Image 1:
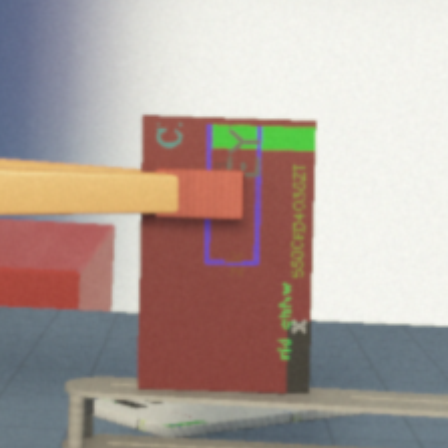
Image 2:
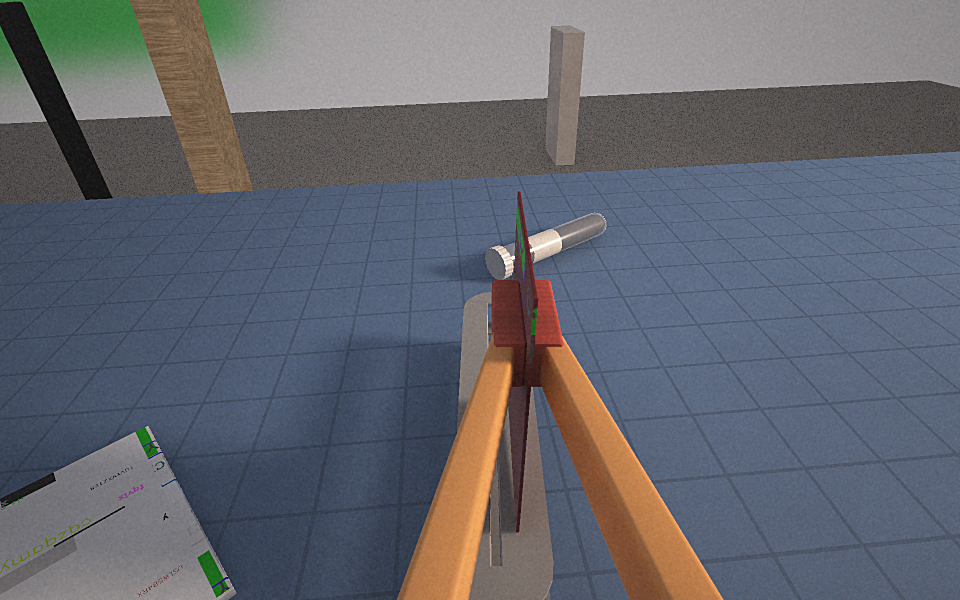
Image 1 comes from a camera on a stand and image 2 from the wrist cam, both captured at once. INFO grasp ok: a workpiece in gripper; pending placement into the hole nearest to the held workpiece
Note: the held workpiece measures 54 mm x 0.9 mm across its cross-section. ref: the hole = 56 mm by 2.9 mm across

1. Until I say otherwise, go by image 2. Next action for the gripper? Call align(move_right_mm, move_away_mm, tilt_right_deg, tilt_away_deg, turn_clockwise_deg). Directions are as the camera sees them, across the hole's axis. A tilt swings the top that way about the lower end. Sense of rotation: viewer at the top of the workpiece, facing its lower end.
align(-6.2, -8.9, -2, 1, 0)
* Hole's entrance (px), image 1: (197, 388)
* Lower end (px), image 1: (223, 391)
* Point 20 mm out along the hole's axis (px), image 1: (200, 326)
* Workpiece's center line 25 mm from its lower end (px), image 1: (225, 312)
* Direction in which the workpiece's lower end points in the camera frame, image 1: [-0.03, 0.99, 0.10]
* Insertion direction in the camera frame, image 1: [-0.06, 1.00, 0.07]
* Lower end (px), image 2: (512, 457)
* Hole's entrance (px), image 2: (494, 481)
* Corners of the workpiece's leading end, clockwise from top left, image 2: (508, 402), (510, 402), (518, 528), (515, 528)
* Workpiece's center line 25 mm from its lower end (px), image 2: (515, 407)
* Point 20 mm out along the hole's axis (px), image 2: (493, 440)
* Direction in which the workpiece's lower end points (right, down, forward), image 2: [0.00, 0.82, 0.58]
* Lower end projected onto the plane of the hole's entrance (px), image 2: (512, 459)
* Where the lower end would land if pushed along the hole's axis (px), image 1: (223, 394)
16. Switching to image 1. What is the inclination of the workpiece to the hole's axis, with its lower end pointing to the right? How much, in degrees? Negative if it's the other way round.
2
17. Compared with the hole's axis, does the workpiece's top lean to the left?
Yes
